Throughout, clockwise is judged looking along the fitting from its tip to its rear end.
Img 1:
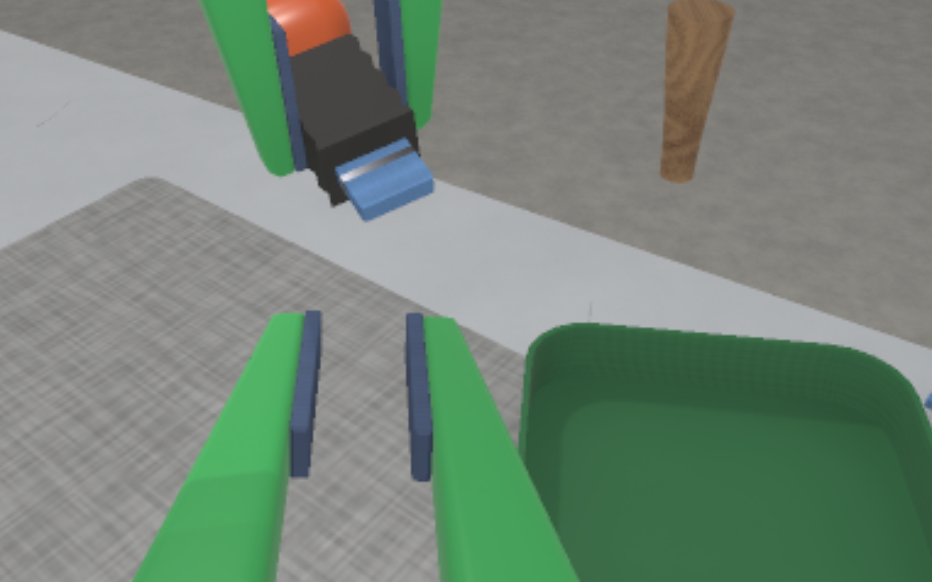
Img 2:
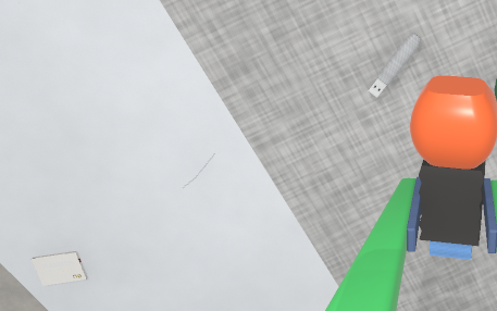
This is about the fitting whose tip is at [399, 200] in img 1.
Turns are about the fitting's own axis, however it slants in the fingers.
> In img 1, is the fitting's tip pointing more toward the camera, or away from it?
Toward
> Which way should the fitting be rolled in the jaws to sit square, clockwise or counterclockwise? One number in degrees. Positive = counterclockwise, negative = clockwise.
-6
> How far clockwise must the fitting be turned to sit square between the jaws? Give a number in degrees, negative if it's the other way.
6
